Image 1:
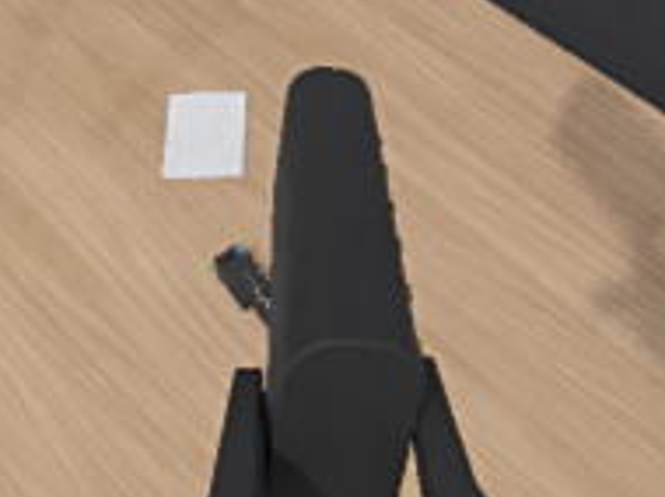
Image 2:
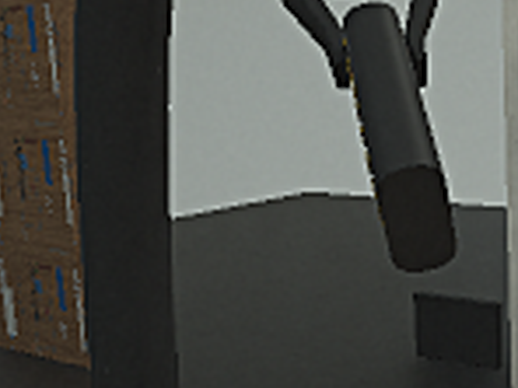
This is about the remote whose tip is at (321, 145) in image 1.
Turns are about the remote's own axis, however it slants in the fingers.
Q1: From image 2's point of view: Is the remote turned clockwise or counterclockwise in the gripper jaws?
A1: counterclockwise
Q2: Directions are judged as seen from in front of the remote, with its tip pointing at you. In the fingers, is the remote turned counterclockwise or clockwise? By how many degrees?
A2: 11° counterclockwise
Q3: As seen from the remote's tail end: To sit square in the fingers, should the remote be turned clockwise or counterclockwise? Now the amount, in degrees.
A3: 11° counterclockwise
